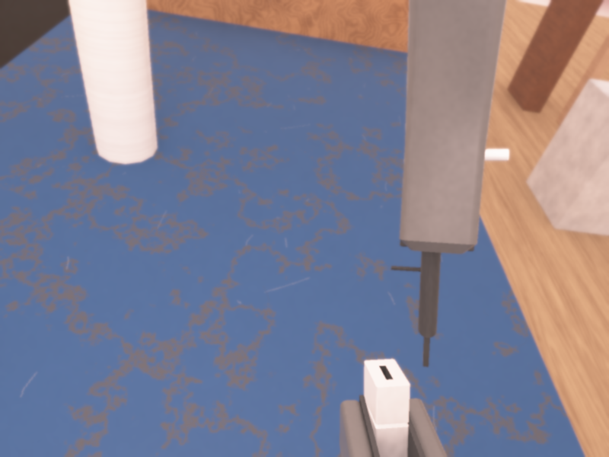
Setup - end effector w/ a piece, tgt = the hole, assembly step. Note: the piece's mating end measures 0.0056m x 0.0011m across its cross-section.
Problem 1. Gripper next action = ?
Swing the piece's tail end 2° to the far side, pivoting on its leading end. Twist it 20° counterclockwise, as seen from its tail end. Move the piece 8 mm left and 3 mm to the near side. Then push it straight in.
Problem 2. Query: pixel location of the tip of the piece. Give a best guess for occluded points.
[425, 360]
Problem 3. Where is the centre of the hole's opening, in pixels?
[385, 372]
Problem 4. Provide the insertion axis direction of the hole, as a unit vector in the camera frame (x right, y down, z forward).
[0.02, 0.98, 0.18]
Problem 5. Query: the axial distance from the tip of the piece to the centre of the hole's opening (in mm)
2 mm
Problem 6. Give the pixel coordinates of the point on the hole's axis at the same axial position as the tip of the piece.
[386, 362]
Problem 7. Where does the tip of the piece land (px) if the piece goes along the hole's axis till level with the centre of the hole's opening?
[425, 370]
